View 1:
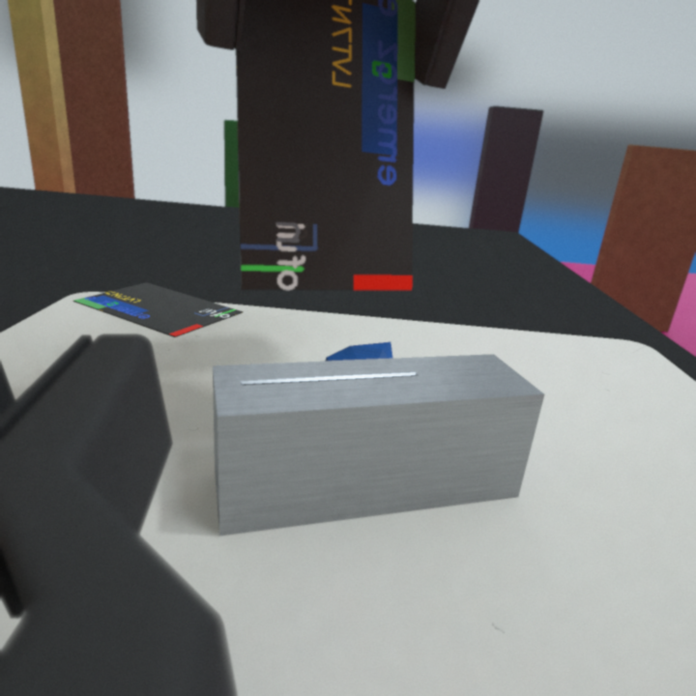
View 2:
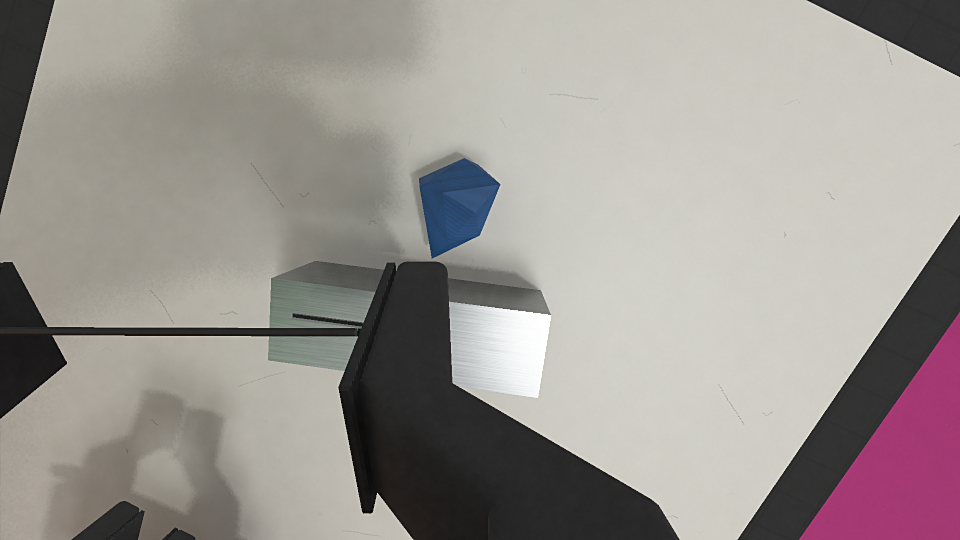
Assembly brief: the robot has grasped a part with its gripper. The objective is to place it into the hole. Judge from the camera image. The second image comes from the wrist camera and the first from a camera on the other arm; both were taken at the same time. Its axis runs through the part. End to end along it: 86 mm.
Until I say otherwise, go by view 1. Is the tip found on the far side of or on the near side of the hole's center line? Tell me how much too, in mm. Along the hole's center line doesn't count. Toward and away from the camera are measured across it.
6.4 mm to the far side
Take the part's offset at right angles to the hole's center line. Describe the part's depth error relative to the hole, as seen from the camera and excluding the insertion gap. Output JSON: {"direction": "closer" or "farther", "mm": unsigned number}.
{"direction": "farther", "mm": 6.4}
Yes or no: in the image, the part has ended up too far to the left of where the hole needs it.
Yes
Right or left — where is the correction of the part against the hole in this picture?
Right
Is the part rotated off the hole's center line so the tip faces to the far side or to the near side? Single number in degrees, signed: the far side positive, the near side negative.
-16.8
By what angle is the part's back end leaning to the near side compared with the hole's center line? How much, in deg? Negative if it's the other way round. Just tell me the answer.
-16.8
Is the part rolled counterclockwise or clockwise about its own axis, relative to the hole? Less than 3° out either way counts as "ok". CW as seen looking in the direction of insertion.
Counterclockwise
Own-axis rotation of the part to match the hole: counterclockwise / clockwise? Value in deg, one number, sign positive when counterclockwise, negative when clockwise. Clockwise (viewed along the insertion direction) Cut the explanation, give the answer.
-7.4
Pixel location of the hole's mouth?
(333, 378)
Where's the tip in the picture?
(332, 290)
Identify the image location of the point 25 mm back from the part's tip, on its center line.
(331, 203)
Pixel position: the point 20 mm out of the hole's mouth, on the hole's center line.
(338, 316)
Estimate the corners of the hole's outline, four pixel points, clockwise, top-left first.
(246, 382), (412, 373), (413, 375), (246, 384)
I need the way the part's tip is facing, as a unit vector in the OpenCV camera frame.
[0.00, 0.99, 0.11]
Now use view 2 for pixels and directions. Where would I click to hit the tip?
(342, 329)
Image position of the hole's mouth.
(367, 326)
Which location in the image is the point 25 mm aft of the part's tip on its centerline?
(312, 329)
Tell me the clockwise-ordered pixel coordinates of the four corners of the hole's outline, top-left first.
(294, 314), (441, 334), (440, 337), (294, 318)
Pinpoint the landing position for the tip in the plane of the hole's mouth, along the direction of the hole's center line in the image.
(367, 307)
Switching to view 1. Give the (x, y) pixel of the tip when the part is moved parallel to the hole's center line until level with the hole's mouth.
(326, 369)
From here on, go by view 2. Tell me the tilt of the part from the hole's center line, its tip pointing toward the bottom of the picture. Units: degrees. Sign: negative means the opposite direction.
+17.2
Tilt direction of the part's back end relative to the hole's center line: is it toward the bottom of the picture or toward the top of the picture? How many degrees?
17.2° up
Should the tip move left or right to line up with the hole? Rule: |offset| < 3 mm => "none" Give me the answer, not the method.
none
